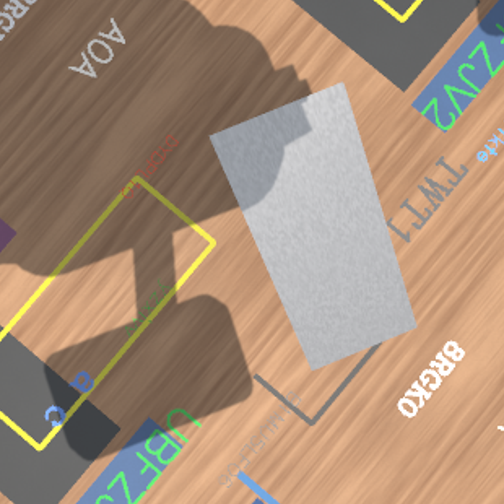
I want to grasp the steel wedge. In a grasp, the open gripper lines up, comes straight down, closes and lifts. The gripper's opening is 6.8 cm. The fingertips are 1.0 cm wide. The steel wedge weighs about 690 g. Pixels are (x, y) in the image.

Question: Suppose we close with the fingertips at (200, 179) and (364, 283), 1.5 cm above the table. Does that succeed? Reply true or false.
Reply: false
